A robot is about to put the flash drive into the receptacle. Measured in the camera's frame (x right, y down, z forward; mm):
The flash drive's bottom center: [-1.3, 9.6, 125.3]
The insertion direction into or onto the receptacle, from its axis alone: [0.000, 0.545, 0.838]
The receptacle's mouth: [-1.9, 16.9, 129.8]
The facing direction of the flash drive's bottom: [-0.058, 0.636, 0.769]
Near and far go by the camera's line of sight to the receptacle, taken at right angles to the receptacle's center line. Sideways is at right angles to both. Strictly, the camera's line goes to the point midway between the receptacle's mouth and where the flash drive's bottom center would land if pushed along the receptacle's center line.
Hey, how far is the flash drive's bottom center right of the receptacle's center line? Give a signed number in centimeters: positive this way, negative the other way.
0.07
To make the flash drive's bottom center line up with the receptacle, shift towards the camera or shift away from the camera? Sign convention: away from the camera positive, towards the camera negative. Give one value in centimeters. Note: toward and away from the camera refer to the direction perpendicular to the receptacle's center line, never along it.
-0.37
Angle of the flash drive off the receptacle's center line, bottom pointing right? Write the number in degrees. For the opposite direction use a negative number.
-3
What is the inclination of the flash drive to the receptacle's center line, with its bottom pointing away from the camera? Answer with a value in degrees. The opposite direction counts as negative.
-6
